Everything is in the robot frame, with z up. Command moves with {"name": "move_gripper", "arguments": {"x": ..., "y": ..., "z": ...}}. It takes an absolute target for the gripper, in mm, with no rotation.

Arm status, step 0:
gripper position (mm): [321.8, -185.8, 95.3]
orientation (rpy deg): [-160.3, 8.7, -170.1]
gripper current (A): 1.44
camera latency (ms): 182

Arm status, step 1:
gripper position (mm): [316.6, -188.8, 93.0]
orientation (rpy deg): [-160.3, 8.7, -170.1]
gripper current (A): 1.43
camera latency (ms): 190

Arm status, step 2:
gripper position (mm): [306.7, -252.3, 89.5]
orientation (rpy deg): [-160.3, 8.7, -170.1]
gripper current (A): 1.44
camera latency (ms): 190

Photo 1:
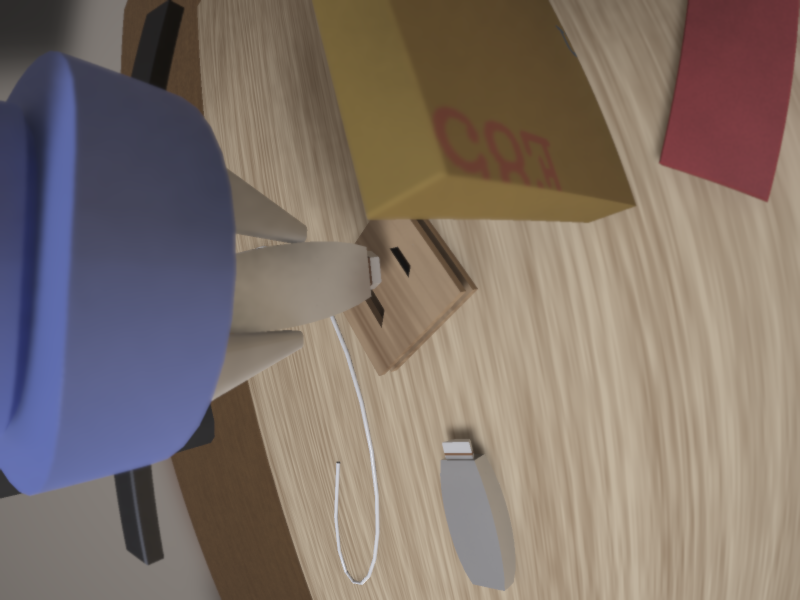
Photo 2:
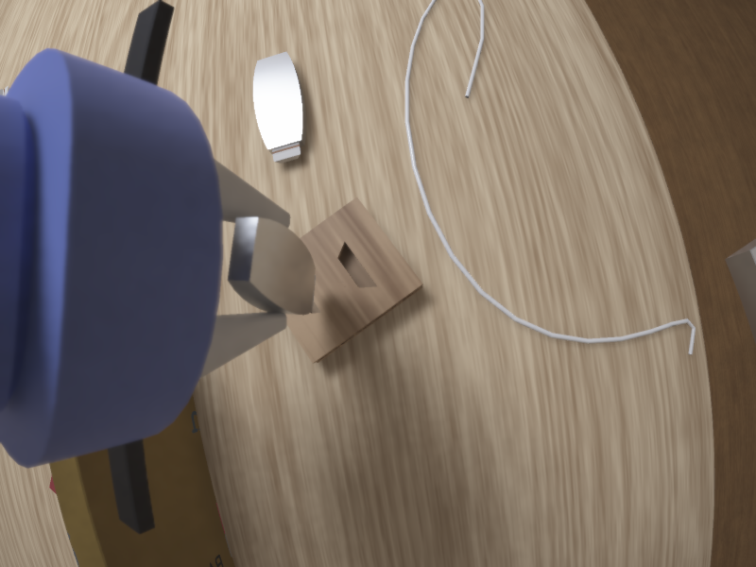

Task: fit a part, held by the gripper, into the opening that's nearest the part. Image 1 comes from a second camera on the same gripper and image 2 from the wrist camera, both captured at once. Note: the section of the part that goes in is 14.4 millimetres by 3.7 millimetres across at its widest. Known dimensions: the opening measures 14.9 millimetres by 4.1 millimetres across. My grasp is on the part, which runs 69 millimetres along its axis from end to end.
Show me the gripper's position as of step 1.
[316.6, -188.8, 93.0]
